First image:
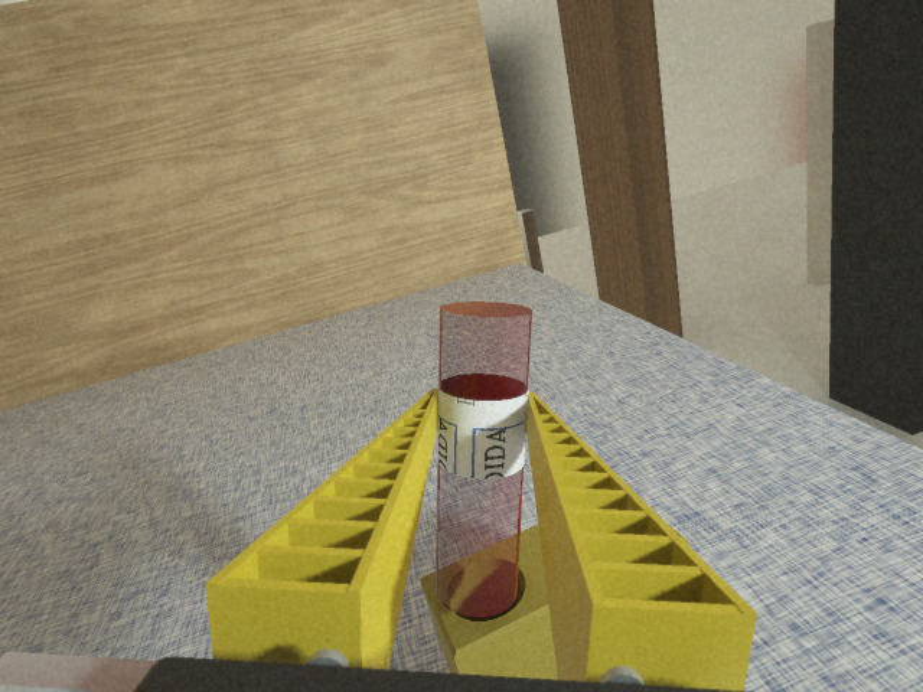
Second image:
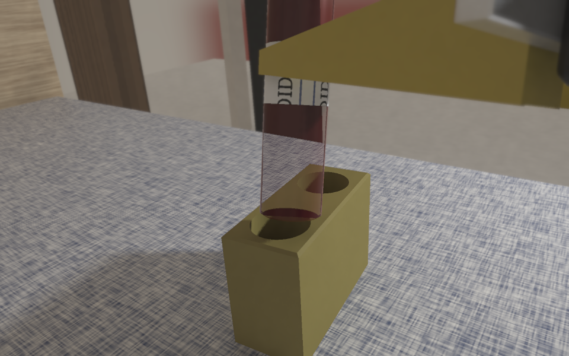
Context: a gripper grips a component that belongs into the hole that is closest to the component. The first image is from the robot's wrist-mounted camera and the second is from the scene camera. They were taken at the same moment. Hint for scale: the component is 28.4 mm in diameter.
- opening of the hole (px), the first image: (485, 587)
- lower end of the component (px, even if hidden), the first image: (475, 590)
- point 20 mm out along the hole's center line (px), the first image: (474, 545)
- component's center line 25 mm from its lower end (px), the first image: (478, 526)
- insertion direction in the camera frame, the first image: [0.22, 0.91, 0.35]
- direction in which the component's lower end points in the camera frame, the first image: [-0.02, 0.97, 0.23]
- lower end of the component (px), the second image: (290, 214)
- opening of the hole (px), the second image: (280, 223)
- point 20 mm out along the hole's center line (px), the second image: (277, 186)
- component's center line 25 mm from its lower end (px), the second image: (293, 160)
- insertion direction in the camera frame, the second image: [0.05, 0.91, 0.41]
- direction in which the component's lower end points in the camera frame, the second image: [-0.05, 0.99, 0.16]
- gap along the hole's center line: 9.7 mm
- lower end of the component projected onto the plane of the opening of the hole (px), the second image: (291, 232)
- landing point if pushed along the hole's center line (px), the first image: (481, 611)
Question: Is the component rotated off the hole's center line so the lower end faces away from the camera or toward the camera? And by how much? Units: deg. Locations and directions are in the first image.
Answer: 5.3 degrees toward
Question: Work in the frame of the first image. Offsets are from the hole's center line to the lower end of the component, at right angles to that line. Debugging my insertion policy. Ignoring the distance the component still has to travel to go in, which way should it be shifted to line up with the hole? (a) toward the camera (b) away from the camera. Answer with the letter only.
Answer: b
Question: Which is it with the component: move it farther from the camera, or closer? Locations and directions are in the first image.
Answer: Move it farther from the camera, 10.1 mm.
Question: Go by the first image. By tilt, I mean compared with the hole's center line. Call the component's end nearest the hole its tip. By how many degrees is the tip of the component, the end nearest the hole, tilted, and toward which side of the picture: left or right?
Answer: 15.2° to the left
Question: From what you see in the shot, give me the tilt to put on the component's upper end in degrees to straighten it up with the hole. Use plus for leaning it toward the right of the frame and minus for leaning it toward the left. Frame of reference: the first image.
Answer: -15.2°
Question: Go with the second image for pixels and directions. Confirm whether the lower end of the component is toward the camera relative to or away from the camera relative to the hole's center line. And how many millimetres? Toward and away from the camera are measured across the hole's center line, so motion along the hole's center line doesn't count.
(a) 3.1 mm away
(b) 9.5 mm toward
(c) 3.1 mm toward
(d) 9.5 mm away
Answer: b
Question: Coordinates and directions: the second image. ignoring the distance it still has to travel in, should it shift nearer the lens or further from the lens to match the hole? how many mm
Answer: further from the lens, 9.5 mm
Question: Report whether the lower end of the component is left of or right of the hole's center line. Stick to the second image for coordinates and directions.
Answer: right
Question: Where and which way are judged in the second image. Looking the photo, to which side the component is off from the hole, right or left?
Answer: Right
